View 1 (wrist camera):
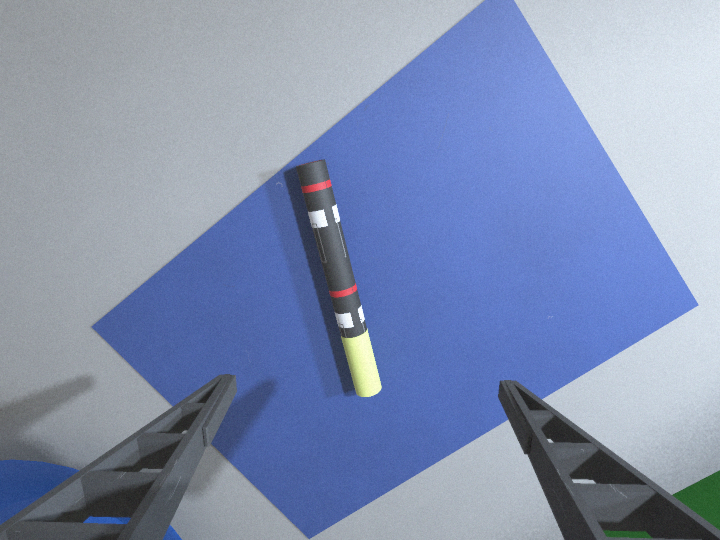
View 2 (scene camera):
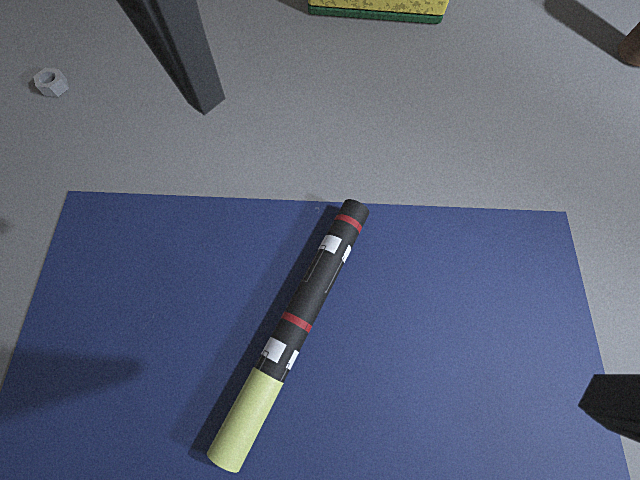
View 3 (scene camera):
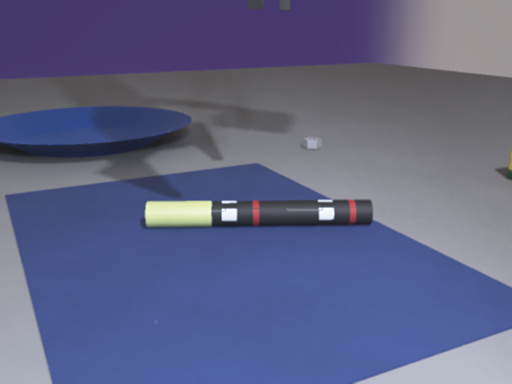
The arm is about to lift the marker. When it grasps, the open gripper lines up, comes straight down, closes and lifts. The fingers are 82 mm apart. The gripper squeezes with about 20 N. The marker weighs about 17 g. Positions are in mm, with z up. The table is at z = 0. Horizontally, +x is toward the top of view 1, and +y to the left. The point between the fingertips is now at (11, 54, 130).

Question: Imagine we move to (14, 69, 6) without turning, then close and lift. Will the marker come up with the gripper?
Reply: Yes.
